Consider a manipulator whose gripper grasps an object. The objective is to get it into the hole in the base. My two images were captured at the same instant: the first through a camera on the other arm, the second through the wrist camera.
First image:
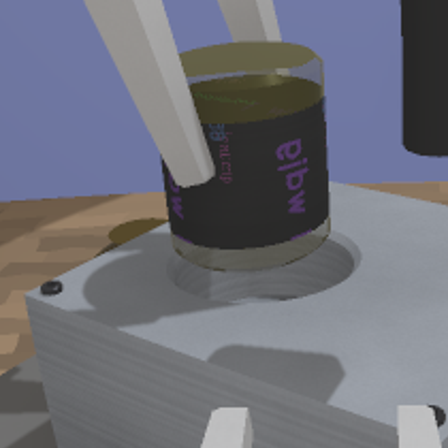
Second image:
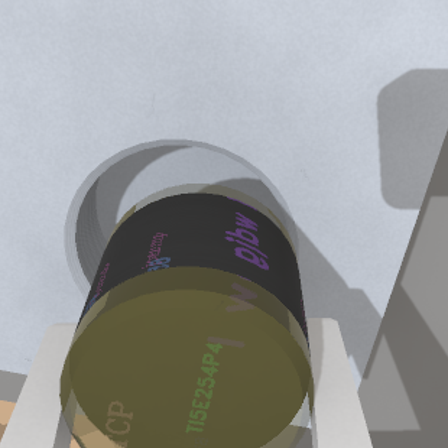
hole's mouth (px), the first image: [263, 258]
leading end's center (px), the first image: [251, 238]
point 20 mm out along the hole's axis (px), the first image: [259, 188]
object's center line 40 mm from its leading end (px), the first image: [239, 91]
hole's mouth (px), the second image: [182, 250]
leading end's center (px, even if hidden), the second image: [202, 268]
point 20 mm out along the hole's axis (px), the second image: [170, 294]
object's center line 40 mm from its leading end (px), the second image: [191, 377]
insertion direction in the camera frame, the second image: [-0.02, -0.44, 0.90]
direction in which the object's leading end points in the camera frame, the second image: [-0.07, -0.44, 0.89]
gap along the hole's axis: 7.9 mm
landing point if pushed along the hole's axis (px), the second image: [205, 252]
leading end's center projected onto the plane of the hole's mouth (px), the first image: [253, 266]
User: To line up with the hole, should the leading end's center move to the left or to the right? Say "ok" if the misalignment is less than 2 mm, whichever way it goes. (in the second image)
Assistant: left
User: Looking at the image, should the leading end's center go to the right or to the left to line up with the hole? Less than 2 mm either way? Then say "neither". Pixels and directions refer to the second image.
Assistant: left
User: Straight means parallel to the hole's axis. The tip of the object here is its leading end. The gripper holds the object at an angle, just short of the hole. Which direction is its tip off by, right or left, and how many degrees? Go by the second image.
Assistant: Left, 3 degrees
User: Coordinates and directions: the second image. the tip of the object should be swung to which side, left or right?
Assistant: right
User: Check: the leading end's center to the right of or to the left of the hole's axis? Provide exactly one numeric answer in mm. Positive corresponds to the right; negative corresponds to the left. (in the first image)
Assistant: -2.8
